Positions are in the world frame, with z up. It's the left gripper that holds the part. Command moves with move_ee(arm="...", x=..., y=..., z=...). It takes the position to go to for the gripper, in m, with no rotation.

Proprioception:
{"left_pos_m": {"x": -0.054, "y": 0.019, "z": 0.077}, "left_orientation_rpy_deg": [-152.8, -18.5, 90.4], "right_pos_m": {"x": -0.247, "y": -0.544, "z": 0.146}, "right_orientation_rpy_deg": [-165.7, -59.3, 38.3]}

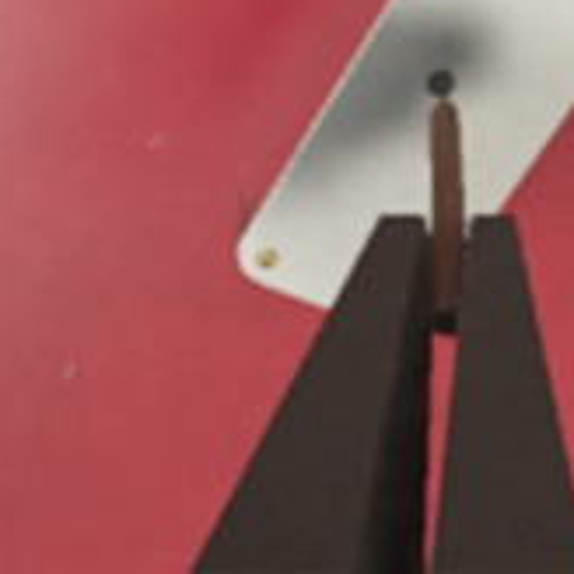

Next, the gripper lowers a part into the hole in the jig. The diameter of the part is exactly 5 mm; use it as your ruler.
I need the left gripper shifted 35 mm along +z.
move_ee(arm="left", x=-0.054, y=0.019, z=0.112)
